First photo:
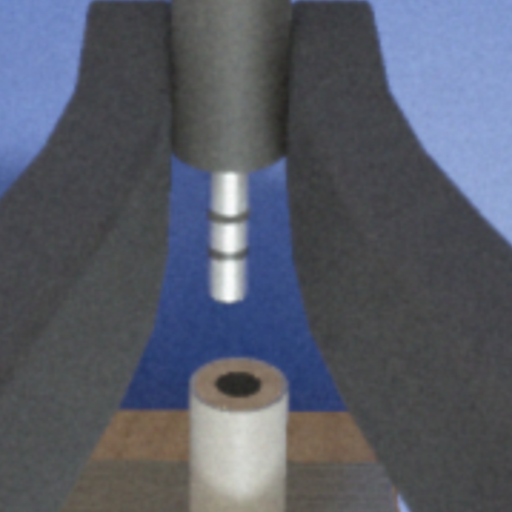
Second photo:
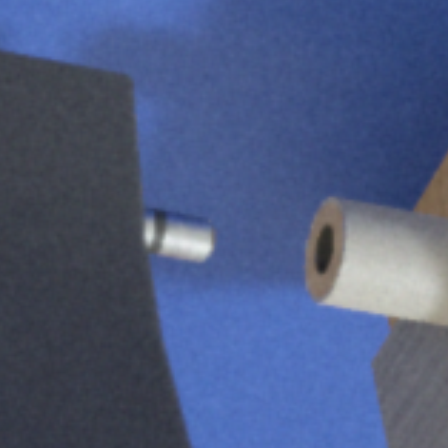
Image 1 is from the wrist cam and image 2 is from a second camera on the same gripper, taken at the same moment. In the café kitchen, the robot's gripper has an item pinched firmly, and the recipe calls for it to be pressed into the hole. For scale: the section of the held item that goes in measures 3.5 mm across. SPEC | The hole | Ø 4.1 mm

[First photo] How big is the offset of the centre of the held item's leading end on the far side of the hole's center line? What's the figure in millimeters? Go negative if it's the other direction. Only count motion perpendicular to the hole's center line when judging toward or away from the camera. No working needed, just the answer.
0
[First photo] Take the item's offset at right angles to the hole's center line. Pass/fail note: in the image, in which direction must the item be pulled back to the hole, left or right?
Right
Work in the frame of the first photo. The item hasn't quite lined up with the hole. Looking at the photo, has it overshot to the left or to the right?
It has overshot to the left.
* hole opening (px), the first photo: [238, 384]
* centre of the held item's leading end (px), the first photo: [227, 294]
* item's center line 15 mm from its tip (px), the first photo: [229, 135]
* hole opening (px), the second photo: [324, 249]
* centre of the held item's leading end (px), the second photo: [210, 241]
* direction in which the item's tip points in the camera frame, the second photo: [0.97, 0.20, 0.16]
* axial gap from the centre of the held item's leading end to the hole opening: 9 mm
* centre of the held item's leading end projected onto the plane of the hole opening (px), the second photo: [320, 261]
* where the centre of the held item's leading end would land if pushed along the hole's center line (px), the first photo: [226, 386]
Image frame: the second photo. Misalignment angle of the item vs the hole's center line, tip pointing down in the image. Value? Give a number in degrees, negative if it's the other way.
0
